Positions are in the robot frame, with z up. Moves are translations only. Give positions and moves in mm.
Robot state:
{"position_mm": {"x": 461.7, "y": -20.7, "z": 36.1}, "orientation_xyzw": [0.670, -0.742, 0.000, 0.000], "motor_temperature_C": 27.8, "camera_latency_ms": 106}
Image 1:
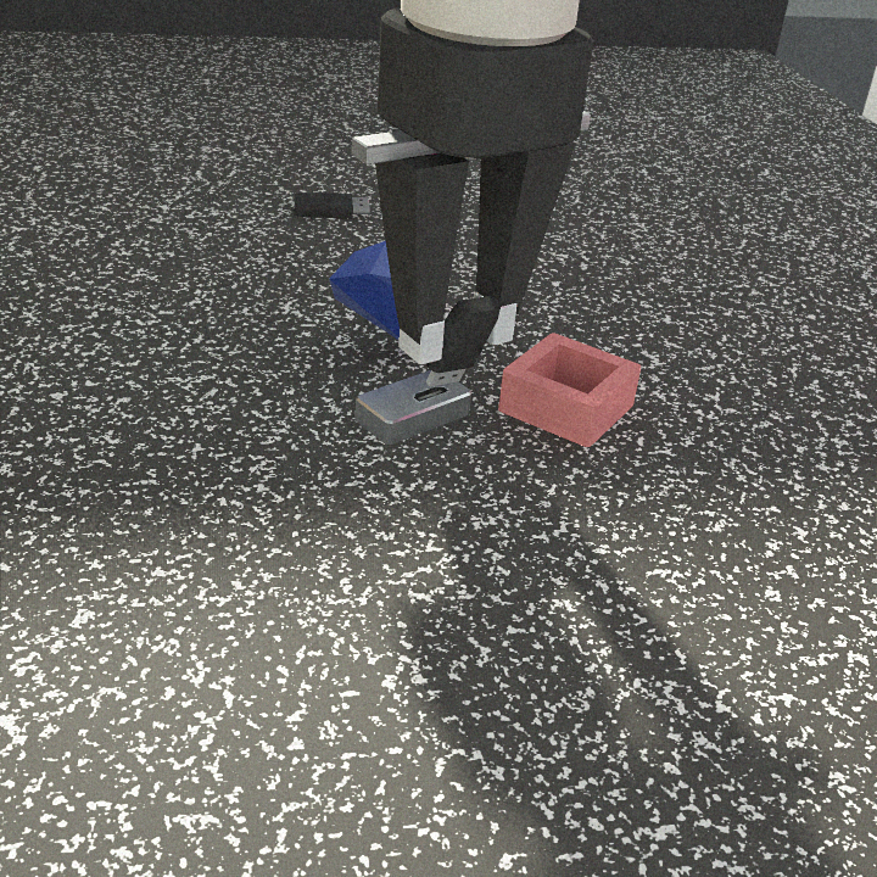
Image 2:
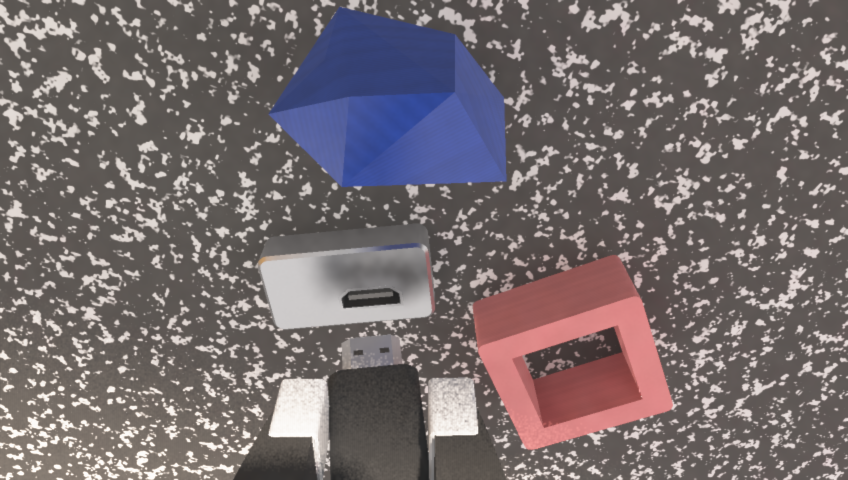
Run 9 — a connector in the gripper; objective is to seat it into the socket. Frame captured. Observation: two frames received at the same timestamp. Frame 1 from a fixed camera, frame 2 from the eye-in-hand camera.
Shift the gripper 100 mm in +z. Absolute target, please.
{"x": 461.7, "y": -20.7, "z": 136.1}
